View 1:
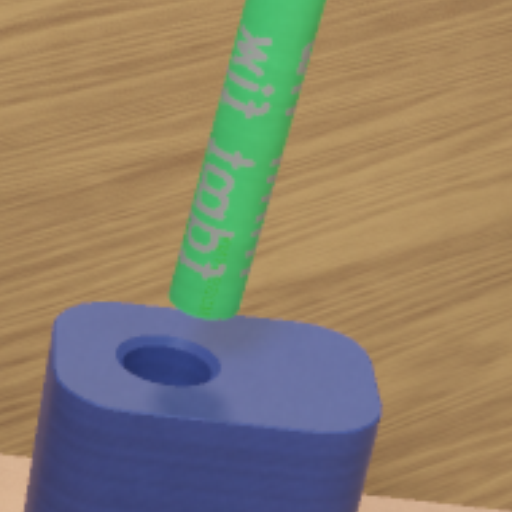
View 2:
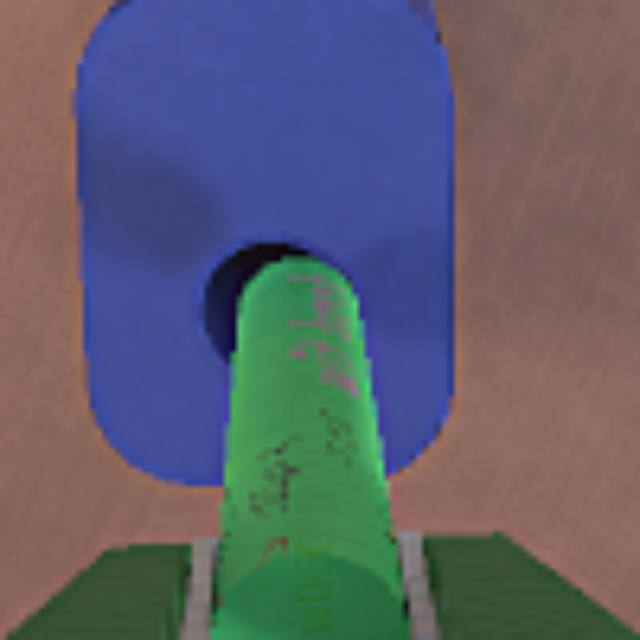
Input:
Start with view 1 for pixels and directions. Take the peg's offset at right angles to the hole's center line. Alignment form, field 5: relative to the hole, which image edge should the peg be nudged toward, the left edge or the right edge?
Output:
Left edge

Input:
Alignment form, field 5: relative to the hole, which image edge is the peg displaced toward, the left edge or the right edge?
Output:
Right edge

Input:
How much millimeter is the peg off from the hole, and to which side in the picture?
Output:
3.5 mm to the right

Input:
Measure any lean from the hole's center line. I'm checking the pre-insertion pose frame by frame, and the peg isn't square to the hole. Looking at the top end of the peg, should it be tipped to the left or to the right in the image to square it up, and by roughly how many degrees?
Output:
To the left, about 3.8°

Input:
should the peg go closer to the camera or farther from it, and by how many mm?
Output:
farther from the camera, 2.2 mm

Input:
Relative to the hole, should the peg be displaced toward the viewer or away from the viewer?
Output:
Away from the viewer

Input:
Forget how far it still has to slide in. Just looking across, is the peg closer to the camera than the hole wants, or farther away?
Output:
closer
